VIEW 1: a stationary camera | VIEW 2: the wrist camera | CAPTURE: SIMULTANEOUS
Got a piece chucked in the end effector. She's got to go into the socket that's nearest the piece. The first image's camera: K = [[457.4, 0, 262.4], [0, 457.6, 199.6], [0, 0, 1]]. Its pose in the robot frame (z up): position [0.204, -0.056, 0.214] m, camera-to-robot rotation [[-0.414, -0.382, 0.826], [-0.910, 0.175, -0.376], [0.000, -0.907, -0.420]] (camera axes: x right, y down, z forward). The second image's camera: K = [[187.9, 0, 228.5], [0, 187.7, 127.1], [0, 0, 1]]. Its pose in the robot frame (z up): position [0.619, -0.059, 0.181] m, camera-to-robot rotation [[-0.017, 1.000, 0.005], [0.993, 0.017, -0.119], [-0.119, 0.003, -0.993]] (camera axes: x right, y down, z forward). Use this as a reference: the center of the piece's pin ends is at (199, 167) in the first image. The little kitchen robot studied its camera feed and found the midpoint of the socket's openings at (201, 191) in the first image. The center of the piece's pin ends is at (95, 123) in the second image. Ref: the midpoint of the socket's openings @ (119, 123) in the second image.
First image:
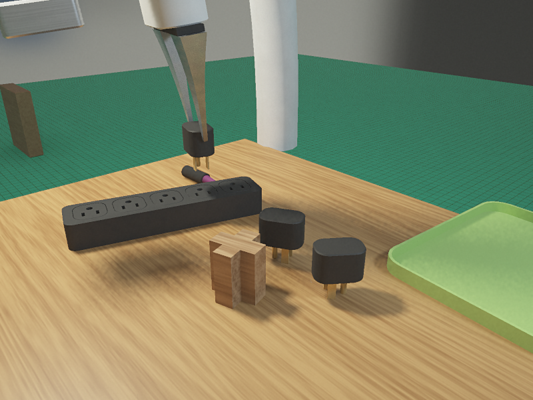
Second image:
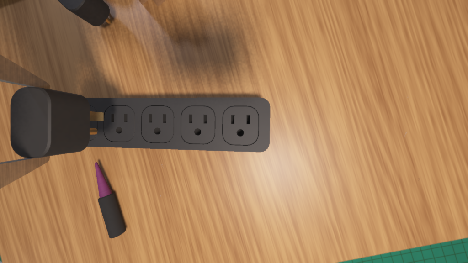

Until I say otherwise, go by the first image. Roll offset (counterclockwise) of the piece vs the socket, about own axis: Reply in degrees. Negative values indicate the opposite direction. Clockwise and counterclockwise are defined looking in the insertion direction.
0.0
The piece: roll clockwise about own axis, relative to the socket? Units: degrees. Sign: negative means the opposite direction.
0.0
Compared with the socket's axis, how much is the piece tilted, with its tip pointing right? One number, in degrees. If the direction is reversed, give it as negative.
0.1
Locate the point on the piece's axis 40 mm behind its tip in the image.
(197, 128)
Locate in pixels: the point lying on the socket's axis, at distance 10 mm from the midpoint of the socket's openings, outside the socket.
(201, 182)
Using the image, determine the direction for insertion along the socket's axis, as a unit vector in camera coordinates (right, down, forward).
[0.00, 0.91, 0.42]
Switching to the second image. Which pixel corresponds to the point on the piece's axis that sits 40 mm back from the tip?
(34, 122)
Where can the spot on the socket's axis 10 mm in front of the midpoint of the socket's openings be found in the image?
(110, 123)
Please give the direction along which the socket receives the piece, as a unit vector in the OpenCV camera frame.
[0.12, 0.00, 0.99]
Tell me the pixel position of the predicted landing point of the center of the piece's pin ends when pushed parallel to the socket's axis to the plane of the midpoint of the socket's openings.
(119, 124)
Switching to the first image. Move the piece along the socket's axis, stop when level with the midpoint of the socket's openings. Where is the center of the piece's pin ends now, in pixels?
(201, 191)
